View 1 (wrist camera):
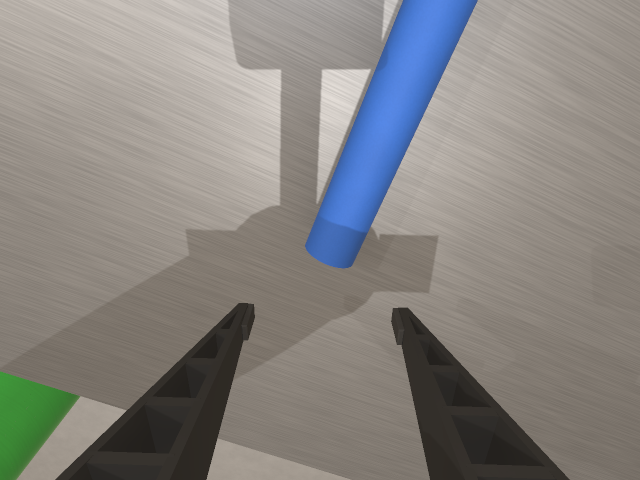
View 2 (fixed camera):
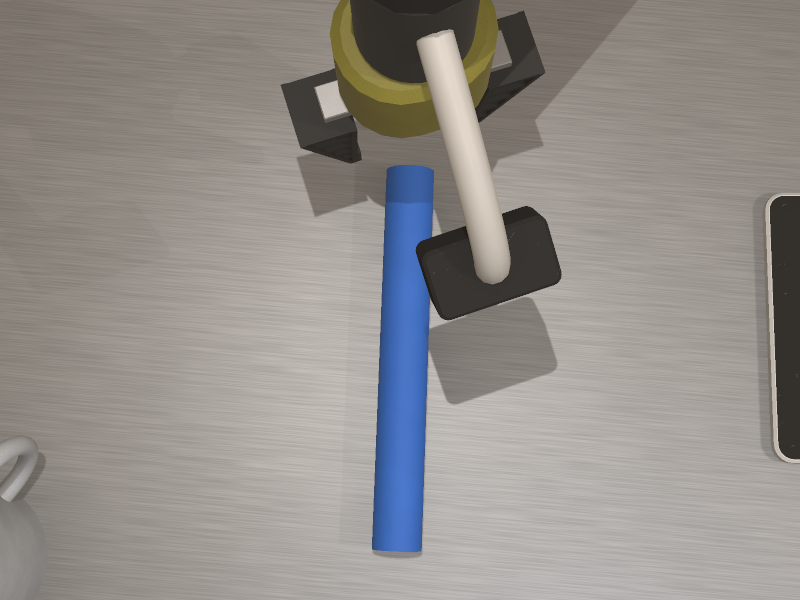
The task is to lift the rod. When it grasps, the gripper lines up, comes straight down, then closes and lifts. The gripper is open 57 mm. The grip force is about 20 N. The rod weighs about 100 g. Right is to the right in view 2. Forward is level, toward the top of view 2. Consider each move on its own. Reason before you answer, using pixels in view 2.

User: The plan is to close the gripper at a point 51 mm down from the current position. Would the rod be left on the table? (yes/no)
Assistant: Open fingertips: (363, 178) and (458, 148)
Their height above the table: 5 mm
Way in: clear.
The fingers overlap it by 18 mm from their tips.
They only catch its edge, so the first finger pushes it aside.
Answer: yes

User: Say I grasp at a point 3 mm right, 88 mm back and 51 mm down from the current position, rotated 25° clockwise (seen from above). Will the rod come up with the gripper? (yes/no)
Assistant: Open fingertips: (366, 310) and (467, 323)
Their height above the table: 5 mm
Way in: clear.
The fingers overlap it by 21 mm from their tips.
Width at the pads: 26 mm
Once gripped, the pads press on it head-on.
Weight: about 100 g
Center of mass: (403, 356), 23 mm horizontally from the middle of where it's gripped
The pads can hold that.
Answer: yes
